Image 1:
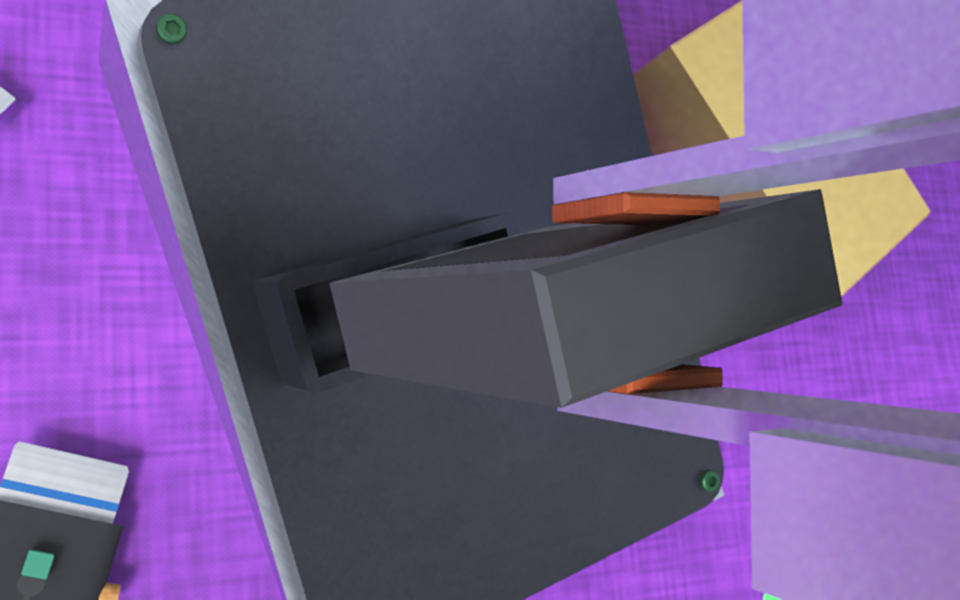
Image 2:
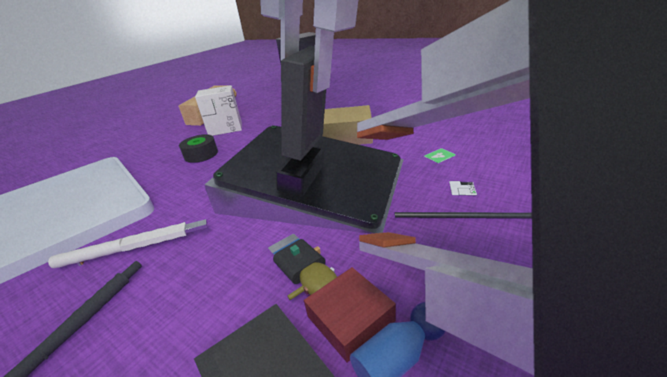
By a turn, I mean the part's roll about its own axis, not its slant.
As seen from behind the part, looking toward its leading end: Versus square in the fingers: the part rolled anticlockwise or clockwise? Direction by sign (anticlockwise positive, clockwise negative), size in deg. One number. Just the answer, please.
13
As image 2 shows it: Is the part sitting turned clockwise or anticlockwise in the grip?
anticlockwise
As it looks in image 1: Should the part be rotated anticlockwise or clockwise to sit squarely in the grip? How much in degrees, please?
13° clockwise
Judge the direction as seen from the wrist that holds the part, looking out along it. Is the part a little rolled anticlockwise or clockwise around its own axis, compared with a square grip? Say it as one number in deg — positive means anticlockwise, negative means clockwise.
13
